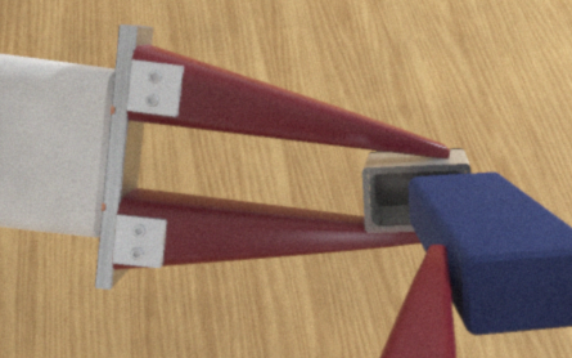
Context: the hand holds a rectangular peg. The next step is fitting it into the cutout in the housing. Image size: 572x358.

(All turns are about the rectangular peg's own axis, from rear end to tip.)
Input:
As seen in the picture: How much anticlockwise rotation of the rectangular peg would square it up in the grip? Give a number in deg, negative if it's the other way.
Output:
-3
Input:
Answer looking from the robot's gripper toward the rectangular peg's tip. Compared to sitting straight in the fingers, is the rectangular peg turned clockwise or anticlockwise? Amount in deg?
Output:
3 degrees anticlockwise
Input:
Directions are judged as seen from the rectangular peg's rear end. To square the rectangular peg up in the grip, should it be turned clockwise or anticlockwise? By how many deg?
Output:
3 degrees clockwise
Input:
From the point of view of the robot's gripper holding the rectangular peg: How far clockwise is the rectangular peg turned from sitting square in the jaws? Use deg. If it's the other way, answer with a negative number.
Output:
-3
